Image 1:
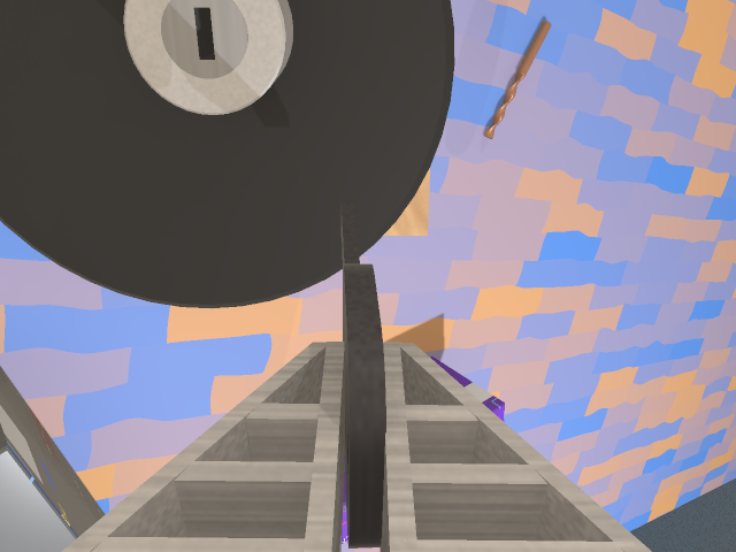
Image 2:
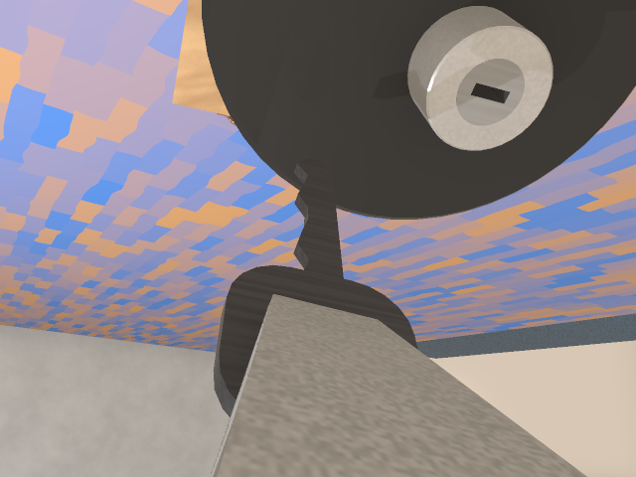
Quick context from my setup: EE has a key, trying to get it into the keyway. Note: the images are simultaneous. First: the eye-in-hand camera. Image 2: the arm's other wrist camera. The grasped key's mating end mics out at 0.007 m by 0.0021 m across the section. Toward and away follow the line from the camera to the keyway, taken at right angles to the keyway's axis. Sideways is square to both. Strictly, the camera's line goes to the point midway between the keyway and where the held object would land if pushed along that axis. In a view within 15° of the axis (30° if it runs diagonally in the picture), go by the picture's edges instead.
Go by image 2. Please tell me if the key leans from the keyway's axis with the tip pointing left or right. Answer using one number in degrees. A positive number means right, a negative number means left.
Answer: 5
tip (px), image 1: (347, 216)
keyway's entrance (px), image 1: (204, 34)
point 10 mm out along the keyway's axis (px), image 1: (189, 39)
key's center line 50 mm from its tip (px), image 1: (362, 427)
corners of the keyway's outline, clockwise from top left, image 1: (193, 7), (210, 7), (215, 59), (199, 59)
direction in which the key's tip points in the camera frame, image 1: [-0.06, -0.51, 0.86]
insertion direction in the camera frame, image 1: [-0.02, -0.42, 0.91]
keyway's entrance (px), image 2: (490, 93)
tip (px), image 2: (312, 164)
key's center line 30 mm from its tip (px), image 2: (317, 268)
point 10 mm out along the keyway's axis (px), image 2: (512, 116)
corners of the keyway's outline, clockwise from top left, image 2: (476, 82), (510, 91), (504, 103), (470, 94)
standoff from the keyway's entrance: 1.3 mm
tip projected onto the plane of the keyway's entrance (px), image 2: (311, 160)
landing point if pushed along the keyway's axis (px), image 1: (347, 213)

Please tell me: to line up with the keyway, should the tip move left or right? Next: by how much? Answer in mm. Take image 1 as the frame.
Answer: left, 21.1 mm

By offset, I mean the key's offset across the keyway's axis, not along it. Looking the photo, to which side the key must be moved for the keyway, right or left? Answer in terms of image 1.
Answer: Left
